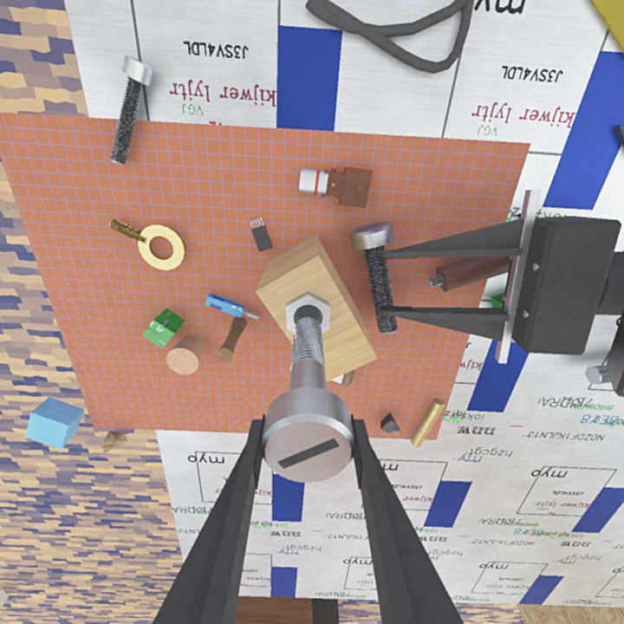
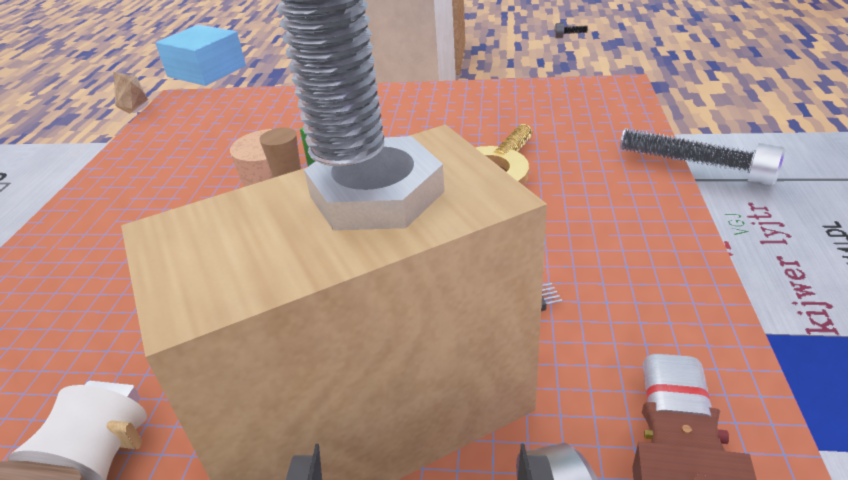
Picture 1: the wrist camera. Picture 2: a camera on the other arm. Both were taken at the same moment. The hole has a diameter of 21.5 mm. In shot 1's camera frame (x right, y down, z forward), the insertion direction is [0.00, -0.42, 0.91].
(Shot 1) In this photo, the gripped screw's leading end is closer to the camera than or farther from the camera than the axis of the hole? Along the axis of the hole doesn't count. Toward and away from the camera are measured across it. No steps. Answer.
farther
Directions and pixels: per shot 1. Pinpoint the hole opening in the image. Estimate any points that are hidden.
[308, 318]
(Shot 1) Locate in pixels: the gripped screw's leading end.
[308, 329]
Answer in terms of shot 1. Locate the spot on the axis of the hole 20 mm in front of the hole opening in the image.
[308, 331]
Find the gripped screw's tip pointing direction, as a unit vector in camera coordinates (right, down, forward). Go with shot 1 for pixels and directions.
[0.00, -0.42, 0.91]
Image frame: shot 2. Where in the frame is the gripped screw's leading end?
[347, 147]
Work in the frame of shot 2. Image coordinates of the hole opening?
[372, 166]
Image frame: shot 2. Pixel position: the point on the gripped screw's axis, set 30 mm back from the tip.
[326, 29]
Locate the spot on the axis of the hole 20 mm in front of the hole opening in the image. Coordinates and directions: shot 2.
[361, 94]
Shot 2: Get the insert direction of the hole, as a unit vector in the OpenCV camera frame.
[0.08, 0.79, 0.61]
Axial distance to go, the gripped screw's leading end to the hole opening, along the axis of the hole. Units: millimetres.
5.8 mm
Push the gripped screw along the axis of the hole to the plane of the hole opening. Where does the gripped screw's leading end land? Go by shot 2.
[350, 167]
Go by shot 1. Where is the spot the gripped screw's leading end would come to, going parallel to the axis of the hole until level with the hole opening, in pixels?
[308, 325]
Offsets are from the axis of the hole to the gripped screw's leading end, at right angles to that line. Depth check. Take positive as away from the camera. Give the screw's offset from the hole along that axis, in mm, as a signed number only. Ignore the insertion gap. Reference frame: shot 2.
+1.2
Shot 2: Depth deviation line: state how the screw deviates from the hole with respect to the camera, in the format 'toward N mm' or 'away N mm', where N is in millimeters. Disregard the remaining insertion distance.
away 1.2 mm
